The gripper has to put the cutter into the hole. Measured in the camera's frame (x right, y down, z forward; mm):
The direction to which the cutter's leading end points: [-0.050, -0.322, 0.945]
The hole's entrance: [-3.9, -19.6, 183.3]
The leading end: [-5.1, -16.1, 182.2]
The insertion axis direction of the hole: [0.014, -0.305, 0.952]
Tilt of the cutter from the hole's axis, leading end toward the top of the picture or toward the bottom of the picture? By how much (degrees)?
Up, 1 degree
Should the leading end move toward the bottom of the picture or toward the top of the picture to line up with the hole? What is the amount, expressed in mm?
Up, 2.9 mm
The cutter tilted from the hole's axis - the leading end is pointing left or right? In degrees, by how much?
Left, 4 degrees
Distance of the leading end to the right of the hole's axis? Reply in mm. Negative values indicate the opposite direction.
-1.2
